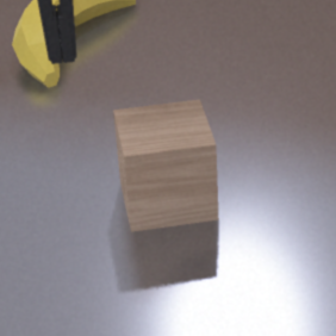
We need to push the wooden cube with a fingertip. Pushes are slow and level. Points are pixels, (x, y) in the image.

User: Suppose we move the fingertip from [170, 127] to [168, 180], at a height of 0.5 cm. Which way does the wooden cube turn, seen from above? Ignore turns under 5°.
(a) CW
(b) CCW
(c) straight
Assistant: c
